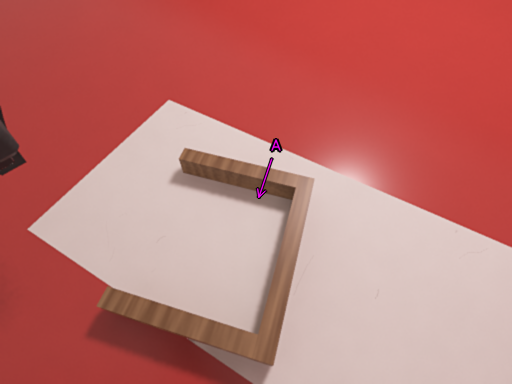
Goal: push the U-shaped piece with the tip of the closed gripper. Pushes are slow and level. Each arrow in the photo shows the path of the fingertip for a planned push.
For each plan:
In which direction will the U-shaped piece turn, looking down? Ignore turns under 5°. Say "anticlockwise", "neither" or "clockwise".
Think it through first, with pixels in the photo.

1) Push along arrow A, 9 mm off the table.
Center of mass: (242, 245)
Path: (271, 158) to (258, 197)
The line of the push goes through the center of mass.
That leaves almost no lever to turn it.
Answer: neither
